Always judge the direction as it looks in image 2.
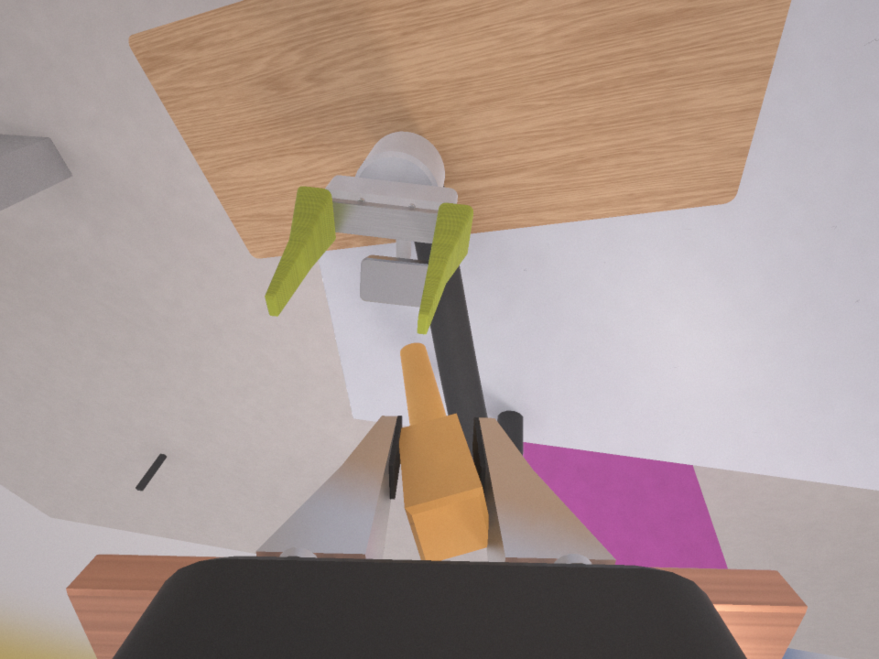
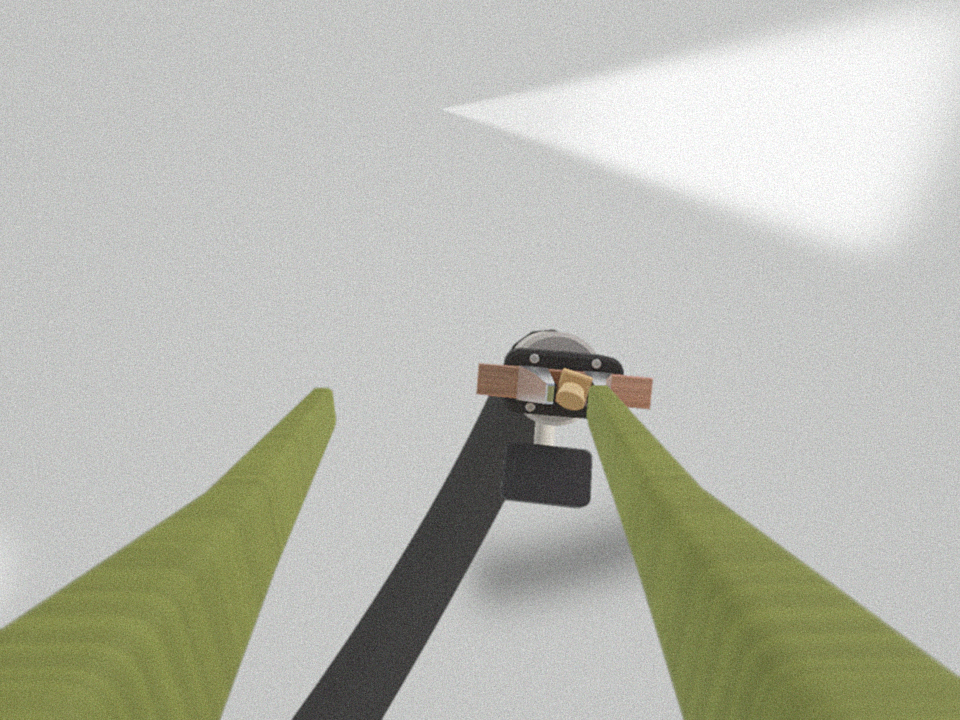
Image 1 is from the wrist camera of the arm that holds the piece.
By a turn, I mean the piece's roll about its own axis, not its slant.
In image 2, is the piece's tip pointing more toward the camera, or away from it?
Toward
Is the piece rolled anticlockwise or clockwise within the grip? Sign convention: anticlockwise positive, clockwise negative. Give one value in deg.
-13
